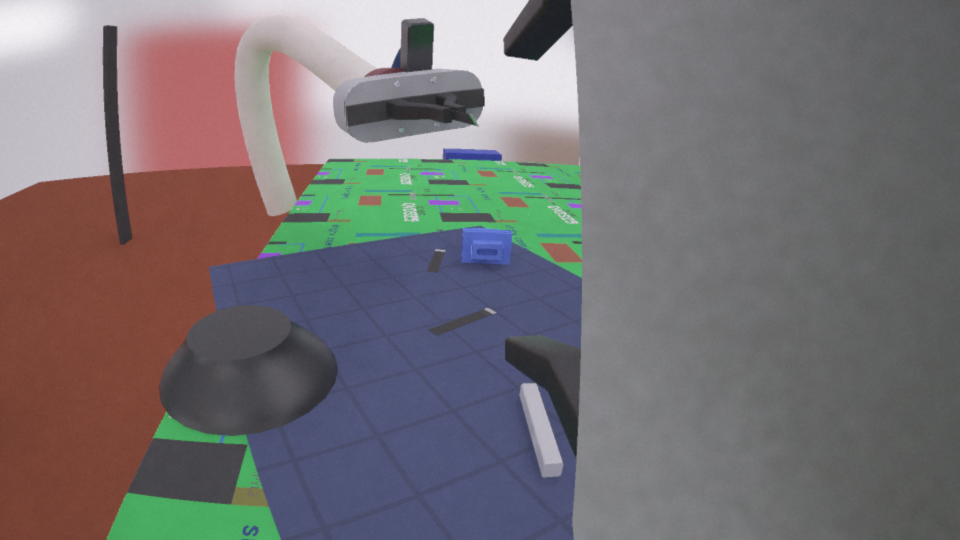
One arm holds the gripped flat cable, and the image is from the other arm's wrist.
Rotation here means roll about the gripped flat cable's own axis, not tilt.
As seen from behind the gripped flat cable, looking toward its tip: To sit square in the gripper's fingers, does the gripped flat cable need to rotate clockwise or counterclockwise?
counterclockwise
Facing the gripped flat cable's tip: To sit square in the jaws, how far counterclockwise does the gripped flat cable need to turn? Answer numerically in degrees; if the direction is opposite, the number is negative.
-29
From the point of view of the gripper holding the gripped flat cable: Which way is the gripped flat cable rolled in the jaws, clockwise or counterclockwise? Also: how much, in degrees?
29 degrees clockwise
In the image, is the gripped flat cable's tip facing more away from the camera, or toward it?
toward
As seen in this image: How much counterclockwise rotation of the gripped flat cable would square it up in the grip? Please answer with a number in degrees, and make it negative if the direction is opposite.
-29
